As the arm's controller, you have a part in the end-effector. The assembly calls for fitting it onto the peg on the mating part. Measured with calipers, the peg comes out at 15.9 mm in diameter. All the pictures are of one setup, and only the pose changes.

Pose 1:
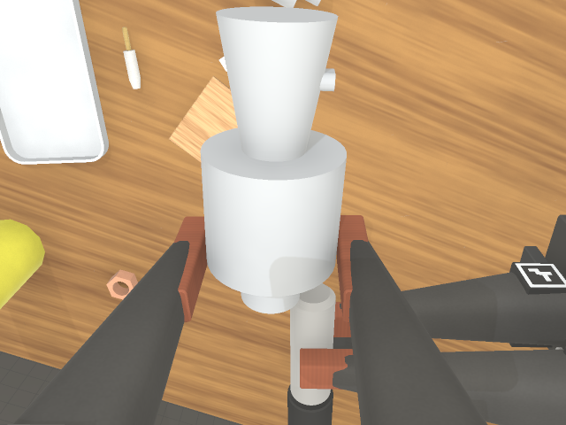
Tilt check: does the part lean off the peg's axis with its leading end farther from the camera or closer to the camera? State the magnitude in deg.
closer, 1°
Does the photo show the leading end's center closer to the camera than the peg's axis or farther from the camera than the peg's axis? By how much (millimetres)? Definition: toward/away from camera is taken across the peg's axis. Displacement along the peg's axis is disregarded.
closer, 2 mm
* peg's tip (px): (312, 292)
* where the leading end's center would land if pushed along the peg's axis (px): (270, 296)

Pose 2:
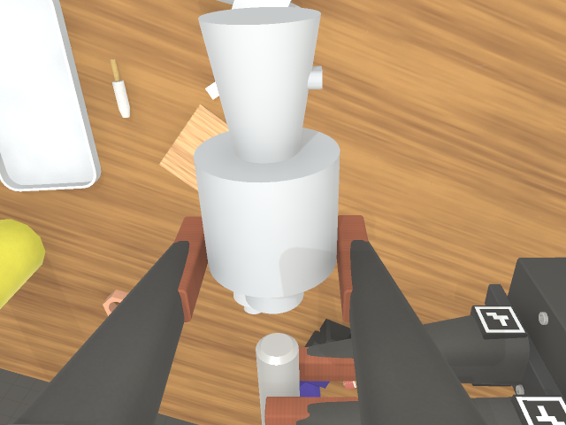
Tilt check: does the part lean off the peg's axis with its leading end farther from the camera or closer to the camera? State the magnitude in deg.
0°
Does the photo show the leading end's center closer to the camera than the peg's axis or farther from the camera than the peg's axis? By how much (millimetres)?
0 mm
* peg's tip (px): (276, 344)
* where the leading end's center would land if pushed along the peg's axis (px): (277, 344)

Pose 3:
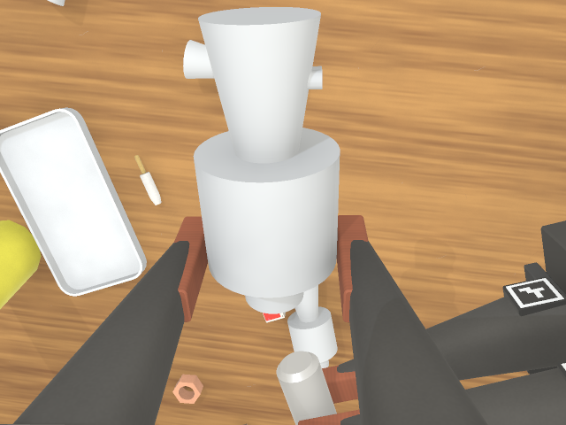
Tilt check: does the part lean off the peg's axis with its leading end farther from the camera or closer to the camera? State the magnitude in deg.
farther, 12°
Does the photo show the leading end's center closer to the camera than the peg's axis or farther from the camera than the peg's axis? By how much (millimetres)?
farther, 3 mm
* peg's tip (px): (295, 362)
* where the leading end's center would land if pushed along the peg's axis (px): (296, 356)

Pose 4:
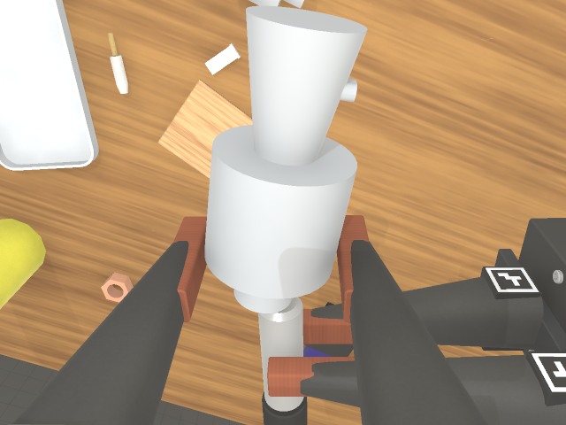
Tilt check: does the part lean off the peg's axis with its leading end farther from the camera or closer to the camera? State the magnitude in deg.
farther, 1°
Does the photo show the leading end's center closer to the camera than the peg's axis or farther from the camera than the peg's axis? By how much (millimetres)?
closer, 1 mm
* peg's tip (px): (279, 301)
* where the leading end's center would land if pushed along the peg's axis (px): (263, 305)

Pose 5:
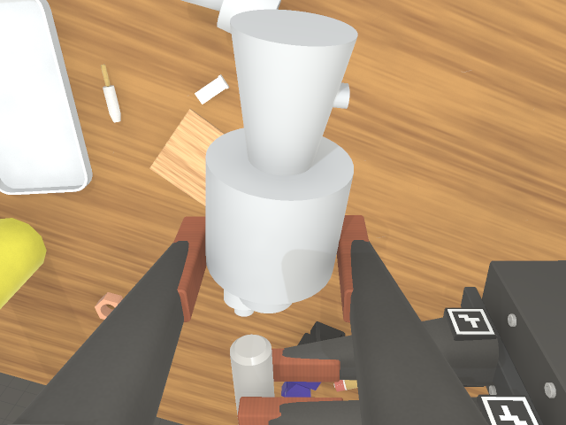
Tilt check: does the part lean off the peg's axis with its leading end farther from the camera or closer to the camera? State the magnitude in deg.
farther, 7°
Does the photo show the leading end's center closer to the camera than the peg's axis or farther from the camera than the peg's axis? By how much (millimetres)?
closer, 2 mm
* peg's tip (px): (250, 345)
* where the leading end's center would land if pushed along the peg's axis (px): (270, 347)
